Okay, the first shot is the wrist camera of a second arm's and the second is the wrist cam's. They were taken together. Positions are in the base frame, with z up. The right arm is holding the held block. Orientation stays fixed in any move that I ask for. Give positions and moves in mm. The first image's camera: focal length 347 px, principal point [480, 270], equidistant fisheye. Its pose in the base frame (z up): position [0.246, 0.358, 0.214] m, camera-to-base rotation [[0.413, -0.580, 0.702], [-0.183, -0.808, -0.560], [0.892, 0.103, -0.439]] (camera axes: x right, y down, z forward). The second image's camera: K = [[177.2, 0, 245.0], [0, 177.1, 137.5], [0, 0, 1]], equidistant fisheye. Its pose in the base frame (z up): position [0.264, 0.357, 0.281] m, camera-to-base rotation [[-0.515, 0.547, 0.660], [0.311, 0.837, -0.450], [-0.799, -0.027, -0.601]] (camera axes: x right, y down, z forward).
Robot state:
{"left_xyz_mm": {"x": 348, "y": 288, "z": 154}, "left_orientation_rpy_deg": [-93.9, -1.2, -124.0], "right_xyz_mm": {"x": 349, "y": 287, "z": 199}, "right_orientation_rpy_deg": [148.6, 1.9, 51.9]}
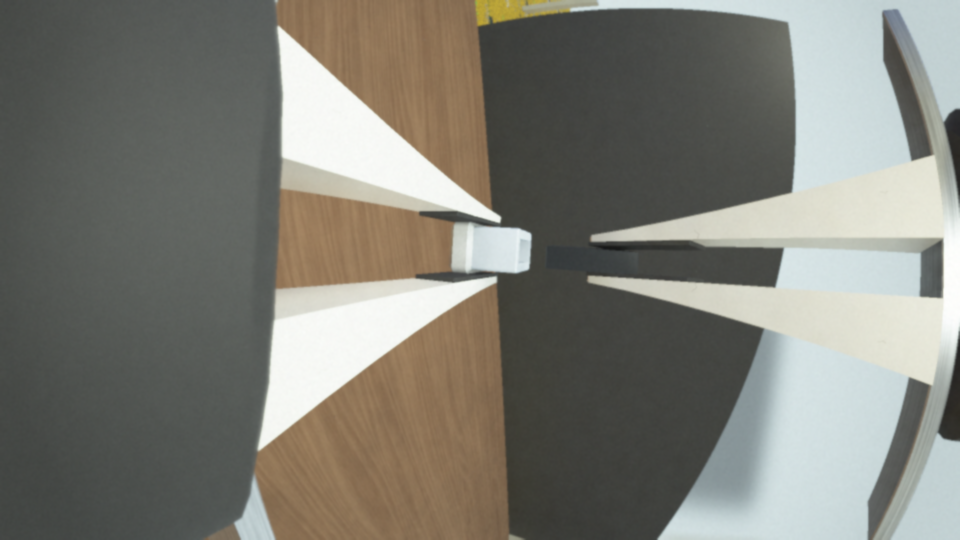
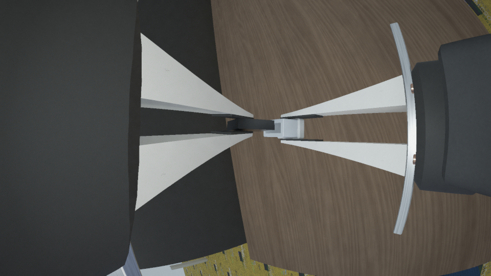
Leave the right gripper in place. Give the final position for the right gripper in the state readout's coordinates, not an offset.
{"x": 349, "y": 287, "z": 199}
